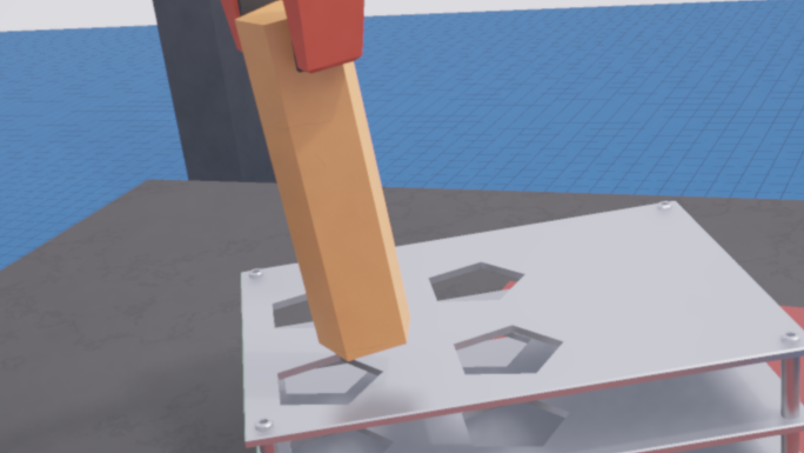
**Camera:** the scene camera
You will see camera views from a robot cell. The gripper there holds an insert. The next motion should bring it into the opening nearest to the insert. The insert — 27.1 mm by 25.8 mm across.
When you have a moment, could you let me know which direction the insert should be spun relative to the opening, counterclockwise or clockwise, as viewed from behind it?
Clockwise

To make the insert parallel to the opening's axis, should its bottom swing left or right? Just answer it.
left

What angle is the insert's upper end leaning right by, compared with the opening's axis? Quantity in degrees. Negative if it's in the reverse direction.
-5
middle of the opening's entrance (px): (325, 380)
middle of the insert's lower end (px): (368, 335)
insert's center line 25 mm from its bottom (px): (348, 254)
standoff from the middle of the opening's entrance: 12.3 mm
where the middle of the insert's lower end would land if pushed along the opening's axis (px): (373, 374)
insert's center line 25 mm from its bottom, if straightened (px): (355, 253)
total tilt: 5°
